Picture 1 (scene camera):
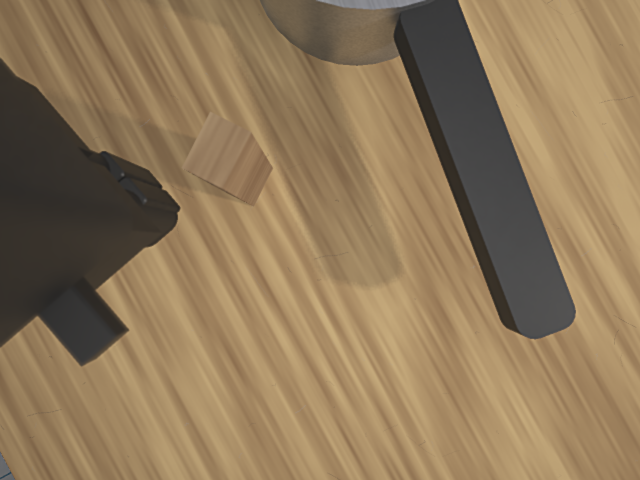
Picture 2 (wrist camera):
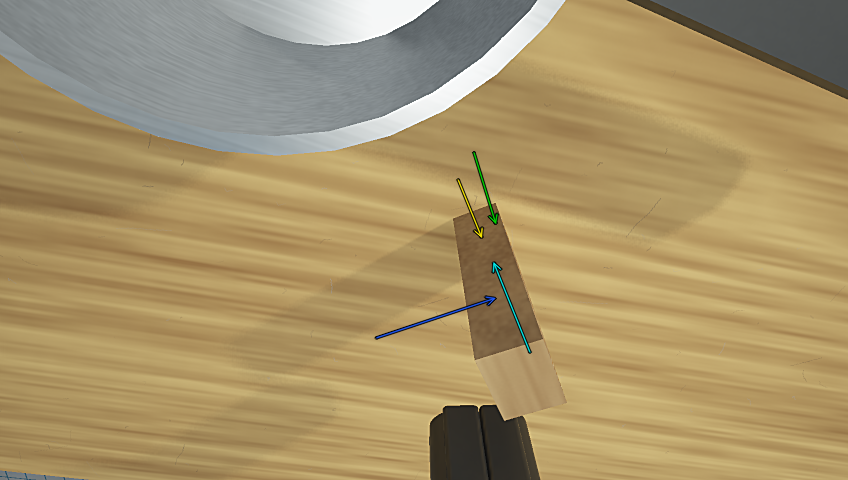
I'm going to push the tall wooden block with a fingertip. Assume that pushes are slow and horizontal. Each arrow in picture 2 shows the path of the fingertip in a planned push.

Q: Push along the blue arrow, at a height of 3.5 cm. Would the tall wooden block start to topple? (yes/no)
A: yes

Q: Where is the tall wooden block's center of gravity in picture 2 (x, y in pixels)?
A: [499, 293]
